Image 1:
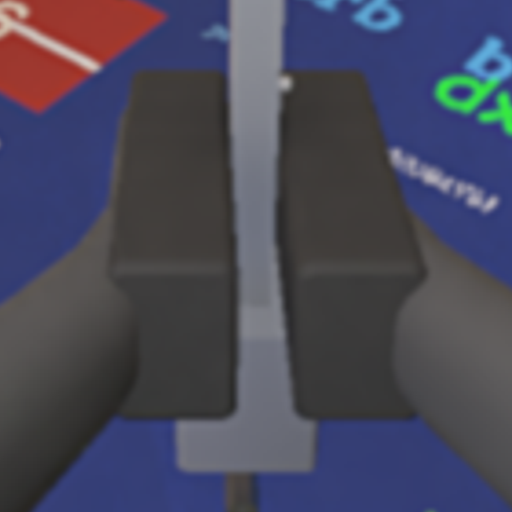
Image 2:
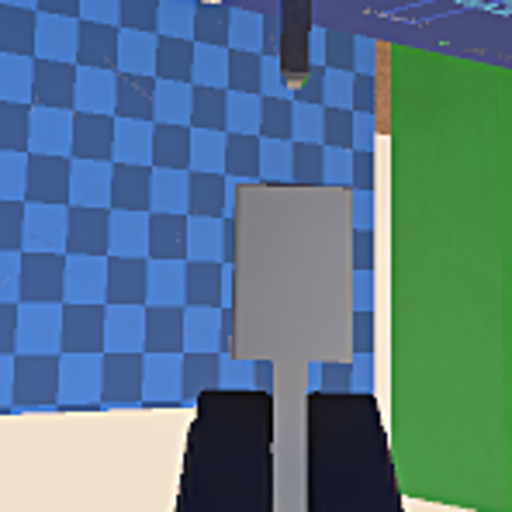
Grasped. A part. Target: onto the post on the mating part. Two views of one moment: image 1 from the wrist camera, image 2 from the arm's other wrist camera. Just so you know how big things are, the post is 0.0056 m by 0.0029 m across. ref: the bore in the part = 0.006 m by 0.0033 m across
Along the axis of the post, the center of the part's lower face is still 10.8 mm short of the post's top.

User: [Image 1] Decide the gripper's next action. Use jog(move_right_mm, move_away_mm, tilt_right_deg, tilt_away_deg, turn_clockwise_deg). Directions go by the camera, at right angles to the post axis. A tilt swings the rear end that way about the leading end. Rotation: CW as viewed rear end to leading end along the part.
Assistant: jog(0.0, 0.0, 0, 0, 0)

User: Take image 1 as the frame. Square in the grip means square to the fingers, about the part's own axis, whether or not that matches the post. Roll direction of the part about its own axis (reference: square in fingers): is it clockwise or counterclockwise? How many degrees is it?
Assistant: 0°
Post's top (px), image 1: [242, 481]
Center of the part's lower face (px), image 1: [244, 402]
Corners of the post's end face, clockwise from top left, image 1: [233, 461], [249, 461], [251, 502], [234, 502]
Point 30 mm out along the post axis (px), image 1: [249, 238]
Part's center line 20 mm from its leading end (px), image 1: [249, 231]
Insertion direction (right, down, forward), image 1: [0.01, 0.81, 0.58]
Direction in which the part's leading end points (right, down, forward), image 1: [0.01, 0.81, 0.58]
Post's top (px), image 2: [294, 84]
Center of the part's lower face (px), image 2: [292, 190]
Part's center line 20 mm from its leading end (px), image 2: [288, 399]
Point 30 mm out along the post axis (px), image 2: [289, 391]
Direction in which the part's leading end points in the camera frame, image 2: [0.02, -0.98, 0.20]
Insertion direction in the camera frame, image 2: [0.02, -0.98, 0.20]
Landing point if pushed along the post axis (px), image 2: [294, 84]
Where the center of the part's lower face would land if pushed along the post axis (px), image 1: [242, 481]
